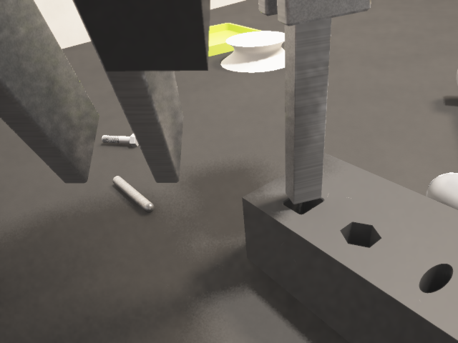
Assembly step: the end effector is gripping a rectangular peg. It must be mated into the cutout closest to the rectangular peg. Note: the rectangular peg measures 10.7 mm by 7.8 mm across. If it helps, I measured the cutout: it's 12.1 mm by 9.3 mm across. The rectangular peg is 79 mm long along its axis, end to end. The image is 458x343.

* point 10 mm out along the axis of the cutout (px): [303, 178]
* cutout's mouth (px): [303, 201]
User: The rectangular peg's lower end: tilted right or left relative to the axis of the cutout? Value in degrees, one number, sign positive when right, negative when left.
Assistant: 0
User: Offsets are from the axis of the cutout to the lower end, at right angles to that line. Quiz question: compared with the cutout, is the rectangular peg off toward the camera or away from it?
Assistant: Away from it
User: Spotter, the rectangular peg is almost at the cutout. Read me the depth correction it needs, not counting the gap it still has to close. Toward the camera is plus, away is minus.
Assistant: +1 mm
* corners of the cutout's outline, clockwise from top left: [281, 203], [305, 189], [324, 199], [301, 214]
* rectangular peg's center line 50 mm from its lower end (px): [306, 53]
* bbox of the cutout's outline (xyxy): [281, 189, 324, 214]
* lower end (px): [303, 195]
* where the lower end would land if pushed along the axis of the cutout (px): [303, 199]
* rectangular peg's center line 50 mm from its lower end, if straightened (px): [306, 53]
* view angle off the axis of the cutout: 53°
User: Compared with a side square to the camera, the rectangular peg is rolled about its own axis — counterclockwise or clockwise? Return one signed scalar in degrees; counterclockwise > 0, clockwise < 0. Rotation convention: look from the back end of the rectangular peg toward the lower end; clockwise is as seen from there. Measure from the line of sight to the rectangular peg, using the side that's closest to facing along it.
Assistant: 25
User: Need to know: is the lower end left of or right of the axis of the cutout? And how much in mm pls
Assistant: 0 mm
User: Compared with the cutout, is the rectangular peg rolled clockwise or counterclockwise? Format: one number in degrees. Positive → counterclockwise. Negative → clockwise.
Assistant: -23
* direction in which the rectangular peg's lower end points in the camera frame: [0.08, 0.84, 0.53]
